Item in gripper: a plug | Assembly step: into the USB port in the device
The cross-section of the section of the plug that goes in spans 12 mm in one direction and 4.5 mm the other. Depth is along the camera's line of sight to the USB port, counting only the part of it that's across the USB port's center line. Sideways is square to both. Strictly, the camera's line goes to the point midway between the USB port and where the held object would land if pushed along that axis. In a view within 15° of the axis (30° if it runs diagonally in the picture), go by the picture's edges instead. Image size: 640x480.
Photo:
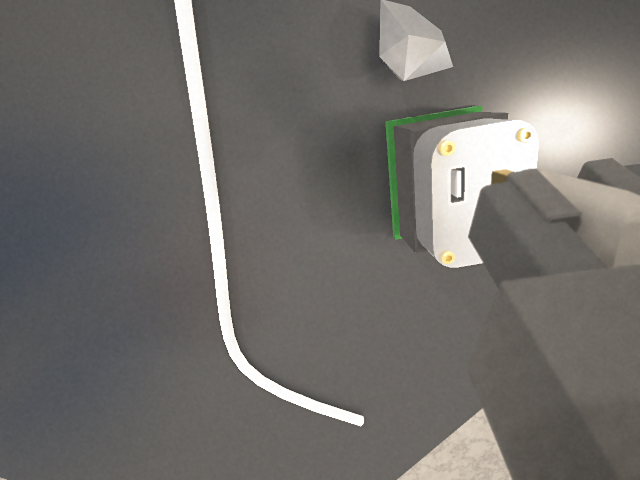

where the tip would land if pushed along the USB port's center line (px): (457, 174)
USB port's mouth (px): (457, 185)

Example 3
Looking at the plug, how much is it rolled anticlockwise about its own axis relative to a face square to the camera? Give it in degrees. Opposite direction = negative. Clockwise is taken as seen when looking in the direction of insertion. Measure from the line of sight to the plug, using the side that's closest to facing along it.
28
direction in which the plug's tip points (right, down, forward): [-0.07, -0.38, 0.92]
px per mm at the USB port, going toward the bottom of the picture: 2.9
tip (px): (497, 189)
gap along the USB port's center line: 25 mm

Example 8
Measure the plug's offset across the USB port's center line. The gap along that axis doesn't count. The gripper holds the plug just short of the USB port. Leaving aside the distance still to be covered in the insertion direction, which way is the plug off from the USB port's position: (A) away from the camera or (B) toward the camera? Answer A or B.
B

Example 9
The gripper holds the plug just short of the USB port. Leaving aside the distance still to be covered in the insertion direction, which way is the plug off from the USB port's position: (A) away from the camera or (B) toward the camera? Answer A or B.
B
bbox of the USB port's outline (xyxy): [450, 166, 465, 203]
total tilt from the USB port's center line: 0°
